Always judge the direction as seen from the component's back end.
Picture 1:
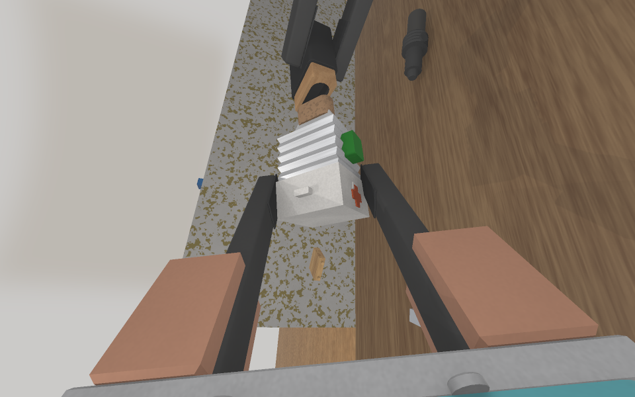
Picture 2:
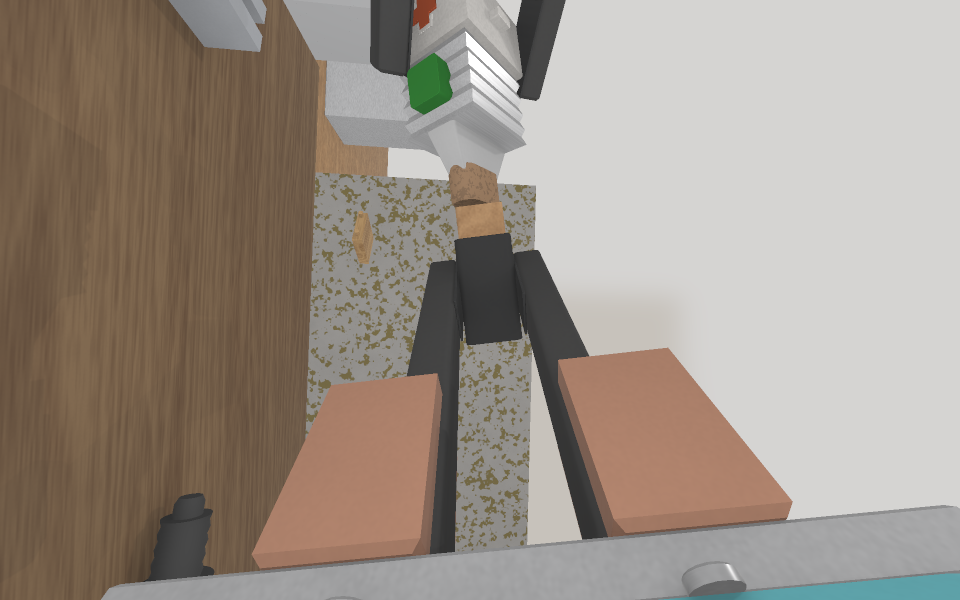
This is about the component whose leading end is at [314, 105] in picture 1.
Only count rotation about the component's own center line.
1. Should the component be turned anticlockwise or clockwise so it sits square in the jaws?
clockwise
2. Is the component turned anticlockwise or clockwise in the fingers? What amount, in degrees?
28° anticlockwise
